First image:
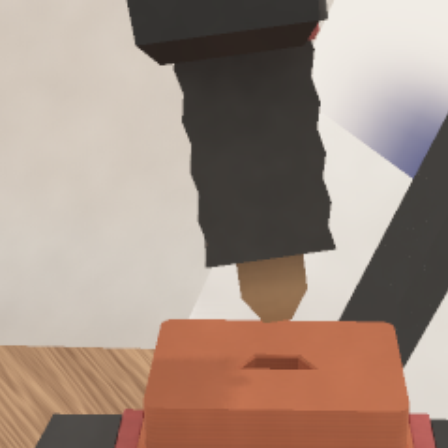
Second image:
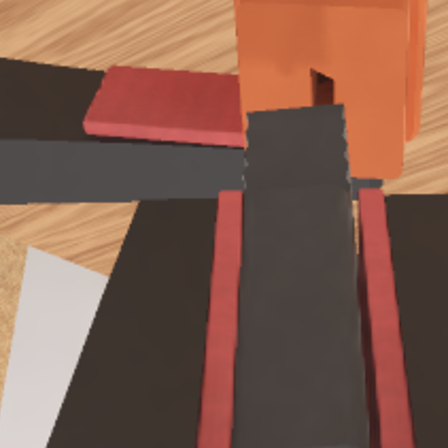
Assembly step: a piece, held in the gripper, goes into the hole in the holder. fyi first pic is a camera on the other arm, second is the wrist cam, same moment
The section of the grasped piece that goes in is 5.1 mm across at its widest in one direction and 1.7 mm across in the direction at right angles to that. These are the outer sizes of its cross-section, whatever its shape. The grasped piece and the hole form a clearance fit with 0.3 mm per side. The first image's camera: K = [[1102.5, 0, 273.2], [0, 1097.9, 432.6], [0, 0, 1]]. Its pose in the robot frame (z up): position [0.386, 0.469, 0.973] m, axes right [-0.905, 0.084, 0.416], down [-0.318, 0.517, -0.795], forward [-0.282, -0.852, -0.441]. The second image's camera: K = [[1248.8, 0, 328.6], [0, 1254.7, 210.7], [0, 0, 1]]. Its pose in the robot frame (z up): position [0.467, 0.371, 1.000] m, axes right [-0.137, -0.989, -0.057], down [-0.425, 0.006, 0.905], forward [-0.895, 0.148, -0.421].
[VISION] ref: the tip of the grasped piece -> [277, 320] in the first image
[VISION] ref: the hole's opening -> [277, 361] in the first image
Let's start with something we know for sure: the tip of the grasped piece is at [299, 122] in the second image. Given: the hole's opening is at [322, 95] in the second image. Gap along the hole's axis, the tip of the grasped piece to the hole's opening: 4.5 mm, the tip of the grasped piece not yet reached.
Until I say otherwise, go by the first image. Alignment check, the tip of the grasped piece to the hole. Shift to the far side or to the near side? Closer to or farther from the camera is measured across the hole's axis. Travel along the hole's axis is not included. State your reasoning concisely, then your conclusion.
The first image: tip at [277, 320], hole at [277, 361]
The second image: tip at [299, 122], hole at [322, 95]
Let g be the gap along the axis, d the offset away from the first image's camera, and s the offset to the right in the first image
s ≈ 0.0 mm
In the first image it looks 3.2 mm out along the axis: 0.89 g + 0.45 d = 3.2
In the second image it looks -1.7 mm across the axis (right is positive): 0.99 d + 0.15 s = -1.7
Solving: g = 4.5 mm, d = -1.7 mm
Answer: far side
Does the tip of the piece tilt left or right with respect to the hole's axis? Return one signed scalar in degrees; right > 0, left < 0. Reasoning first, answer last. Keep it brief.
Tip at [277, 320]
10 mm back along its center line: [260, 192]
If it were straight, that would be at [279, 195]
The difference has a component of 19.4 px left
At about 13.57 px/mm, that's 19.4 / 13.57 = 1.4 mm
Its tail end leans asin(1.4 / 10) = 8° that way, so its tip points right
Answer: +8
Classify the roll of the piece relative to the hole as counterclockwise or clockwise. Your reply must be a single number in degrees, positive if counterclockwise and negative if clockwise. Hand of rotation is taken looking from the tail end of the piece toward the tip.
+5
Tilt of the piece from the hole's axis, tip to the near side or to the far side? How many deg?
near side, 7 degrees
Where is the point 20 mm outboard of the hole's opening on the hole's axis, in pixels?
[280, 114]
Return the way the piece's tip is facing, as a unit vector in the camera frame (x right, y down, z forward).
[0.13, 0.91, 0.39]
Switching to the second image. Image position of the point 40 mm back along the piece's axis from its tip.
[305, 407]
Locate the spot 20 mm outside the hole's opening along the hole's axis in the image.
[299, 232]
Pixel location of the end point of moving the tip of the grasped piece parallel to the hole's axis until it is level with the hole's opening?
[304, 94]
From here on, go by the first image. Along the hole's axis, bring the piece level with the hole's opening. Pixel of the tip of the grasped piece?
[276, 371]
